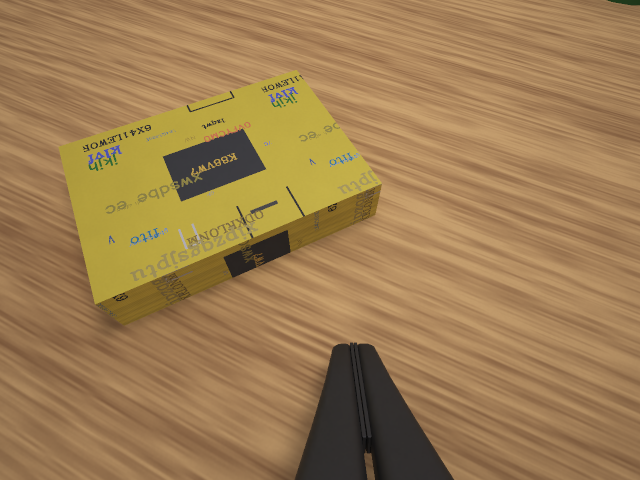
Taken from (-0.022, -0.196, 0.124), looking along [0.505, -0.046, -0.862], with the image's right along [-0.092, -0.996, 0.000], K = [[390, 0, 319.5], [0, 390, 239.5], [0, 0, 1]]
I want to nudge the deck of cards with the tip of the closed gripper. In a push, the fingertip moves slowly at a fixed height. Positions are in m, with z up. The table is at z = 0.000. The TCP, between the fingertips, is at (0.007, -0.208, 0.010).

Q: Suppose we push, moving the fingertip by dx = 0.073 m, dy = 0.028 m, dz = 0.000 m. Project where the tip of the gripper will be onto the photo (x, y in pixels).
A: (255, 166)

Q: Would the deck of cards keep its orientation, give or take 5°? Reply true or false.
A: false
